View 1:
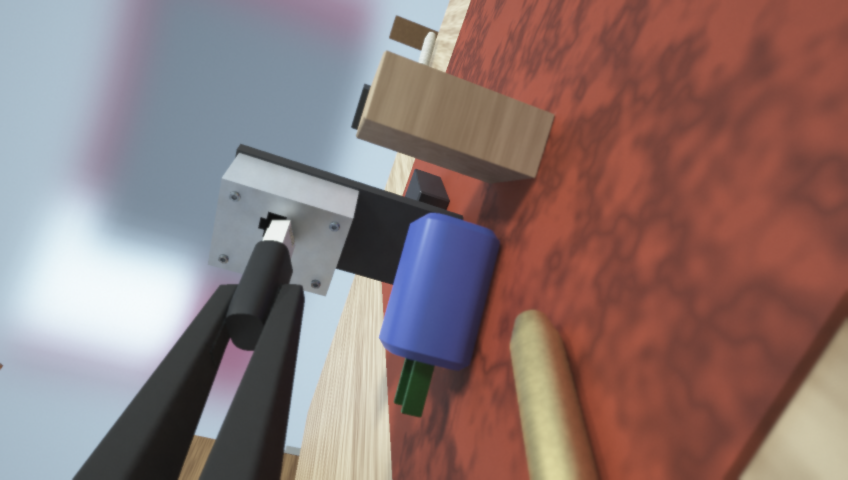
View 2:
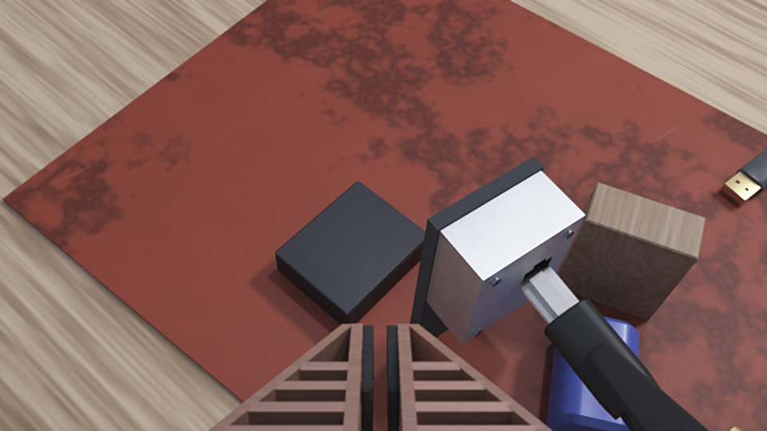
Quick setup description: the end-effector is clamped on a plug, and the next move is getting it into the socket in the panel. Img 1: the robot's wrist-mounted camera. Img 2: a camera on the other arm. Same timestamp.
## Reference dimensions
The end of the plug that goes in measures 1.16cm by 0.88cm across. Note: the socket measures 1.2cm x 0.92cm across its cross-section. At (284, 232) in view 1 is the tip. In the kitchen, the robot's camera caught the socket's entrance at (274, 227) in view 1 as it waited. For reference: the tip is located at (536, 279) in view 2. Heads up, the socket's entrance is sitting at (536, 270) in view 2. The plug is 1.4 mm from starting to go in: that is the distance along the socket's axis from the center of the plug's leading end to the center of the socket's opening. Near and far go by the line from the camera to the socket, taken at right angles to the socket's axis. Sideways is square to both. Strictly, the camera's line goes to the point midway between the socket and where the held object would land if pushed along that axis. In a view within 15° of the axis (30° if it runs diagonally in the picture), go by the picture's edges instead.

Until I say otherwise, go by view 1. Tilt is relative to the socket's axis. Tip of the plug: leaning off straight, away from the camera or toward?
Toward

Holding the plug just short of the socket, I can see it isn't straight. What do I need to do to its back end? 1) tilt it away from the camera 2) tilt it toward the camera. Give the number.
2

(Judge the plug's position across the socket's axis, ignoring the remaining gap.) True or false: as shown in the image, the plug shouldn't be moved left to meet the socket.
False

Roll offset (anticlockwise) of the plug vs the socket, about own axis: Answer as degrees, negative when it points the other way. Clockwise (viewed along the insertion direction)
+21

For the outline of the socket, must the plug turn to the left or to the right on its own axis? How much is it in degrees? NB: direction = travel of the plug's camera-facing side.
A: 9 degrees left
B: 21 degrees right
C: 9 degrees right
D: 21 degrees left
B

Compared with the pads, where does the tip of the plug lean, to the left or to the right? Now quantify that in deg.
0 degrees

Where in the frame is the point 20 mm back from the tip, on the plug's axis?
(270, 268)

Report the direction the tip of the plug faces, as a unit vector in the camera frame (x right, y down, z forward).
[0.01, -0.62, 0.79]

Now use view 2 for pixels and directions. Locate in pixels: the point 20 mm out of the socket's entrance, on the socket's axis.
(579, 316)

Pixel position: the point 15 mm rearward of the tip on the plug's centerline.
(565, 315)

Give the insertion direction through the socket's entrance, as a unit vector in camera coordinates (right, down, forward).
[-0.57, -0.70, 0.43]

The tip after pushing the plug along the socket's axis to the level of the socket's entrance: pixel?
(533, 276)

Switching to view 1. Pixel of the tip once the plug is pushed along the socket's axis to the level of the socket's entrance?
(284, 230)

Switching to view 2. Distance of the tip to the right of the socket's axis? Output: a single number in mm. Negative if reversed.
-2.1

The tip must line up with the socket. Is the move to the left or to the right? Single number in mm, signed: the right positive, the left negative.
+2.1
